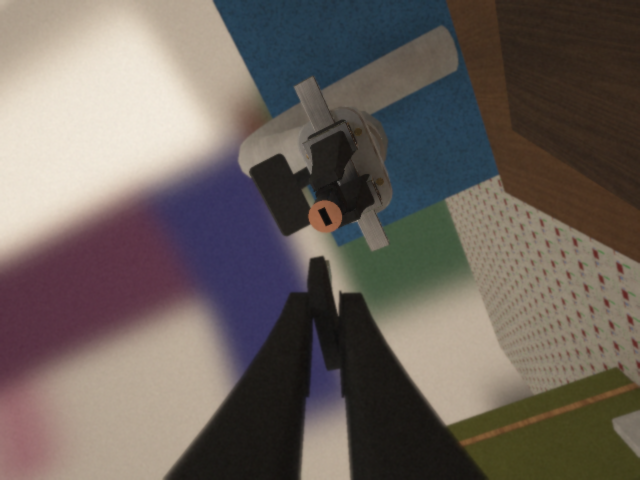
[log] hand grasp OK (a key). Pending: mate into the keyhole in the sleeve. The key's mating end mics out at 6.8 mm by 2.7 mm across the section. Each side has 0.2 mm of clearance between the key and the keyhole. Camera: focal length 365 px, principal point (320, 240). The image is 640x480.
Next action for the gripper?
Swing the key's back end 5° left and 5° away from the camera, pivoting on its tip. Twist it 14° counterclockwise, as seen from its back end. Move the key 5.1 mm left and 9.8 mm towards the camera. Then guide it straight in.
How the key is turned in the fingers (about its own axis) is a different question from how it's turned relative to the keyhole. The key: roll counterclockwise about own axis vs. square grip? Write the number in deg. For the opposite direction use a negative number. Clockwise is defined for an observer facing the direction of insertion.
13
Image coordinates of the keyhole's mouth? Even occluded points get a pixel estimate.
(325, 216)
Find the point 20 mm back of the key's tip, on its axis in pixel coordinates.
(325, 288)
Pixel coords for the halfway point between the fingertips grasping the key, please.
(325, 315)
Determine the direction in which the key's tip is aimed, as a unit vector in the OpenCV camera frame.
[0.01, -0.30, 0.95]
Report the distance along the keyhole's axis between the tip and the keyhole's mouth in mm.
18.7 mm
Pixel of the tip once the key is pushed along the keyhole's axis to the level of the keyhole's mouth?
(330, 243)
